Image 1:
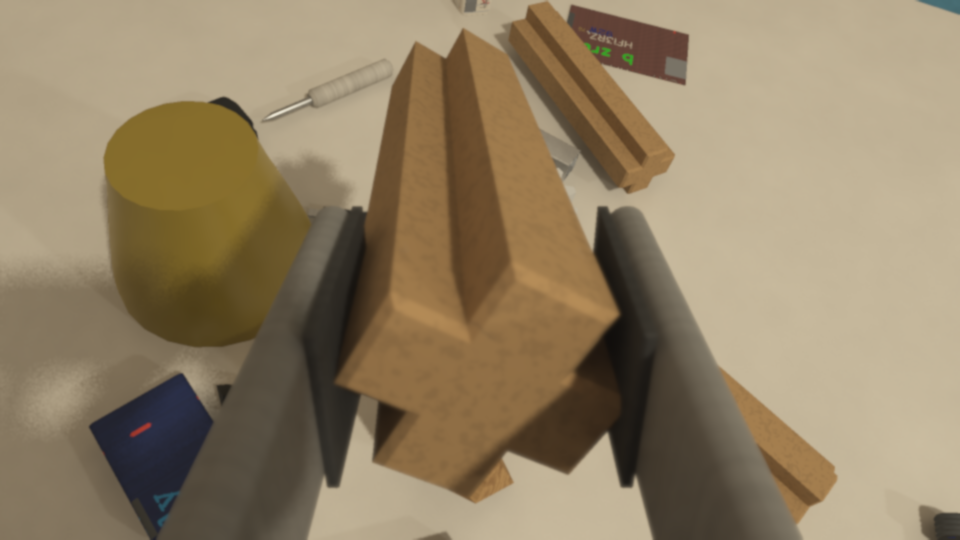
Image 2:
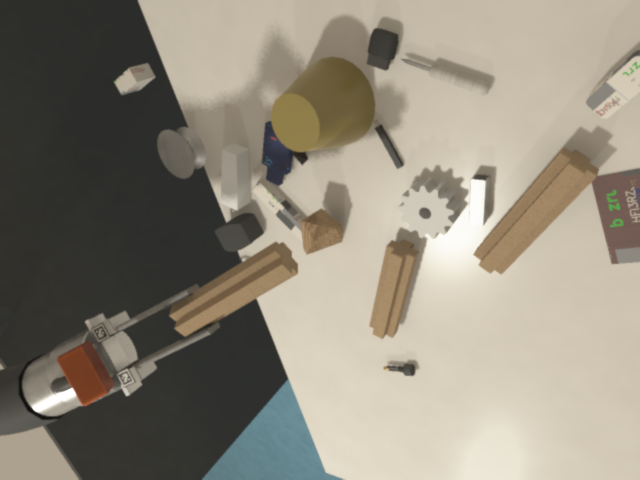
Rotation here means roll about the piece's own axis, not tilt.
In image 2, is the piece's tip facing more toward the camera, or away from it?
Toward

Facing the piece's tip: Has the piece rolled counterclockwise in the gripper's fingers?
Yes
